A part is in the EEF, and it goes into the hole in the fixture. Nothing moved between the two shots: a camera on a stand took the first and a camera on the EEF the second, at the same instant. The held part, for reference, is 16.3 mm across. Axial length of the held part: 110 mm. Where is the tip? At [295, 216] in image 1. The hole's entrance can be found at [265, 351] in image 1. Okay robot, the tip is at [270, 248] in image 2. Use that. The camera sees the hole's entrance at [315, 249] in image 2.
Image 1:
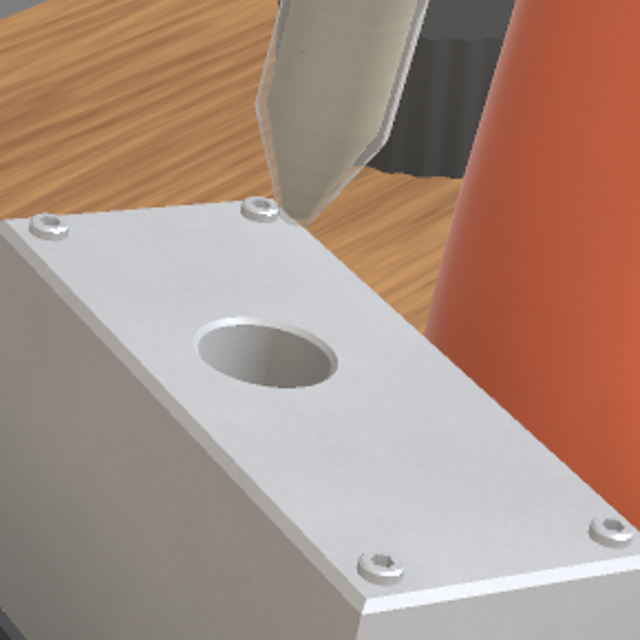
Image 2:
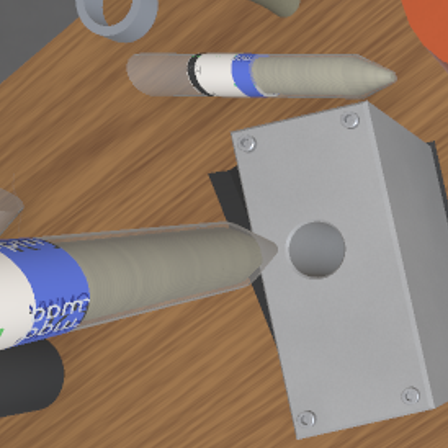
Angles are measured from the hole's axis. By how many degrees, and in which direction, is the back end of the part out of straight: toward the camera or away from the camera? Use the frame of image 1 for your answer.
11°, toward the camera
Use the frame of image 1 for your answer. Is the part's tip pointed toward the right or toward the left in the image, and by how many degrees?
Toward the left, 4°
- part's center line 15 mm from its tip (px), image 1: [323, 114]
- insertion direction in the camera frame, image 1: [-0.17, 0.82, 0.54]
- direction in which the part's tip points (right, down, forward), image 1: [-0.22, 0.69, 0.69]
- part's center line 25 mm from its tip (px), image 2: [192, 261]
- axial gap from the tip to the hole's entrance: 19 mm
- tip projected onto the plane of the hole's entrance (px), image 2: [315, 254]
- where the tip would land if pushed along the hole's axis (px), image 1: [268, 358]
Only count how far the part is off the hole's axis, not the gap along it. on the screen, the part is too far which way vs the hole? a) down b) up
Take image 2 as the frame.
a
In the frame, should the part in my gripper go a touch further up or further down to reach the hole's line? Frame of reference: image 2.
up
